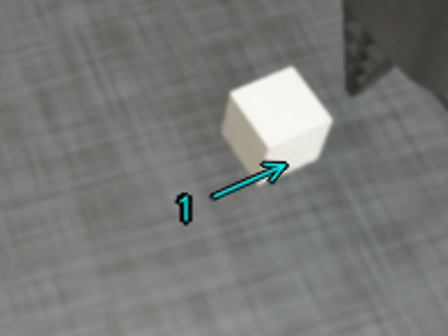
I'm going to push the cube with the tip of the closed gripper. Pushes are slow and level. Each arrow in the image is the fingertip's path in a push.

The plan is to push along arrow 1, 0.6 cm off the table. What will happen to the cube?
It slides, and turns counterclockwise by about 25° (seen from above).
